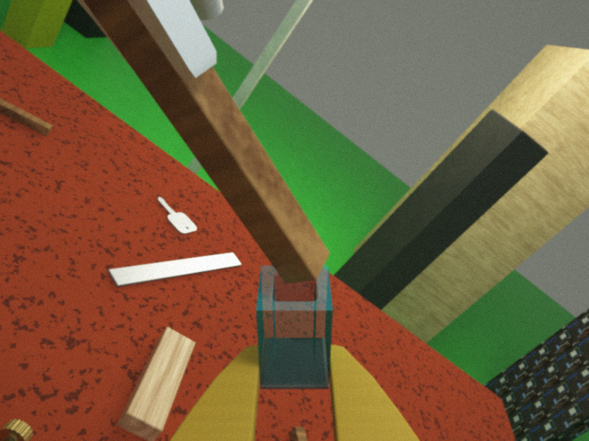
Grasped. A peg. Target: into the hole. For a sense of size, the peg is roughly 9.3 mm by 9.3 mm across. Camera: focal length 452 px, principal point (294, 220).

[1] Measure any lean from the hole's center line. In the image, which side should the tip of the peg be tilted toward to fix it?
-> Left

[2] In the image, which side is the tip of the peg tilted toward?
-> Right

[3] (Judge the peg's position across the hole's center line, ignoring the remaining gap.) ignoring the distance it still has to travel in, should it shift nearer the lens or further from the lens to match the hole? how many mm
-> nearer the lens, 1 mm

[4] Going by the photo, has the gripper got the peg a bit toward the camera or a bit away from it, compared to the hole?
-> A bit away from the camera, 1 mm.

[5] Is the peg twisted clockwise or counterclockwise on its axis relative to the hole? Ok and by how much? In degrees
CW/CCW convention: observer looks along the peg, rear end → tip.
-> Clockwise, 26°

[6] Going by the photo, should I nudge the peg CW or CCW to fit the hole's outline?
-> Nudge it 26° CCW.

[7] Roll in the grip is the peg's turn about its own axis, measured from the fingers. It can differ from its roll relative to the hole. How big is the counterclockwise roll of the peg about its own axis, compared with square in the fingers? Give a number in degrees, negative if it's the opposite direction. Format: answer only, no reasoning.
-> 21

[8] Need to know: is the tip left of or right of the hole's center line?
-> Right

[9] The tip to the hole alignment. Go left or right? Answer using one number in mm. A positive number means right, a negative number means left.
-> -3

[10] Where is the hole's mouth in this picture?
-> (294, 286)

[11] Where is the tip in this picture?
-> (307, 267)

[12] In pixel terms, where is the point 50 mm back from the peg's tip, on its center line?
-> (179, 76)

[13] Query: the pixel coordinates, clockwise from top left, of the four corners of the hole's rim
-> (273, 273), (315, 273), (316, 300), (272, 300)

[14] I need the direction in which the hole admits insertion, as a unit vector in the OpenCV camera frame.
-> [0.00, 0.87, 0.49]

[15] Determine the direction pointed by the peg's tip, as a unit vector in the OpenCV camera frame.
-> [0.49, 0.76, 0.42]

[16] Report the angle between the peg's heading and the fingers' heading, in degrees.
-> 0°

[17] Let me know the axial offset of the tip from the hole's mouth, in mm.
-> 5 mm

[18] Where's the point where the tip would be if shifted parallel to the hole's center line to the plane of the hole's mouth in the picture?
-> (307, 284)

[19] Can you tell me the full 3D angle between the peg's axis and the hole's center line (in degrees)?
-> 29°
